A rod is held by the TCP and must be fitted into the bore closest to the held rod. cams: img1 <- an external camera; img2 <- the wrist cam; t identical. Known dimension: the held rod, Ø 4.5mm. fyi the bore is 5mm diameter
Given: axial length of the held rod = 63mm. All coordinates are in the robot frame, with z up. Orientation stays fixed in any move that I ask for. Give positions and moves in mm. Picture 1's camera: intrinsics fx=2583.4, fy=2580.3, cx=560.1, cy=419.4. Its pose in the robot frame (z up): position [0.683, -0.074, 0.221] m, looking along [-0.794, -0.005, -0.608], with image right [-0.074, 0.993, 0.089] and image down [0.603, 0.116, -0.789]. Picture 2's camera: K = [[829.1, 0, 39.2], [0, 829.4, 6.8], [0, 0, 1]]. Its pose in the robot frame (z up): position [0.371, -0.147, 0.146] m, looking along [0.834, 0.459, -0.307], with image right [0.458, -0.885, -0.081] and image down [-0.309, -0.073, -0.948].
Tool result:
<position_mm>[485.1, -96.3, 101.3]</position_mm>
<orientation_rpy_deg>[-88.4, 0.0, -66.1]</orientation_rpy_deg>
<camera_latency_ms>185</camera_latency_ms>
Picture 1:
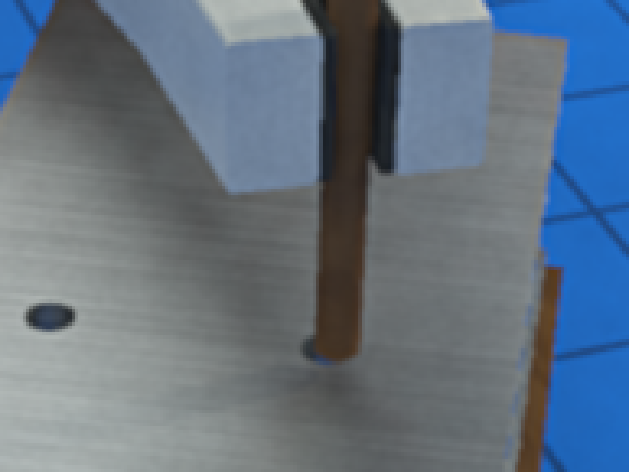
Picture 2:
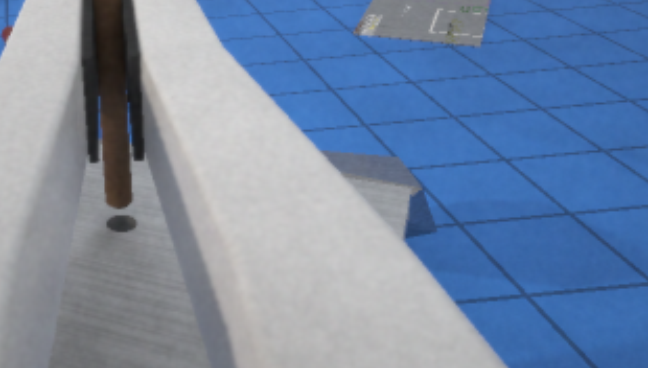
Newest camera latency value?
185 ms
